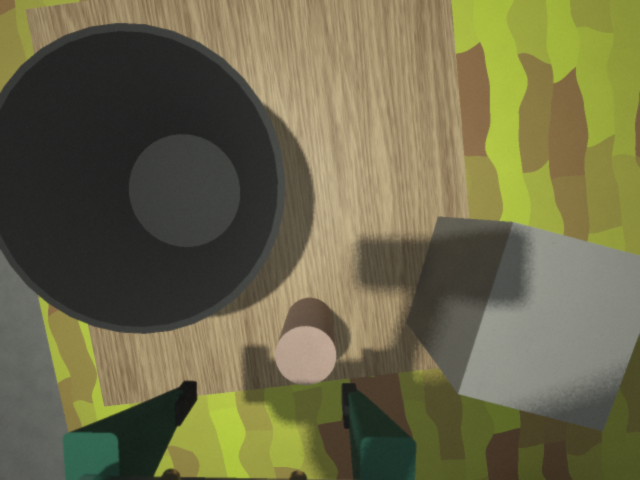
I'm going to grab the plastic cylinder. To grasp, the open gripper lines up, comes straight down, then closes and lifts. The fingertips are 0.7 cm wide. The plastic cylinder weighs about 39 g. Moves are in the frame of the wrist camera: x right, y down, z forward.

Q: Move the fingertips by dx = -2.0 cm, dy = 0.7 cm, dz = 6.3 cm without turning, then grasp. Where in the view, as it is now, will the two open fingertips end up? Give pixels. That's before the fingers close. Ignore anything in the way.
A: (202, 356) and (302, 357)

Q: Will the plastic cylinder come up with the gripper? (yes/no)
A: no

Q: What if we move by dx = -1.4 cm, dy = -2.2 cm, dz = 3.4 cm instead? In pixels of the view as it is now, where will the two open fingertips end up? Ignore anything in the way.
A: (195, 322) and (312, 324)

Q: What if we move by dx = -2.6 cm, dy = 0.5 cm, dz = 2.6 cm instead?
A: (164, 377) and (287, 379)
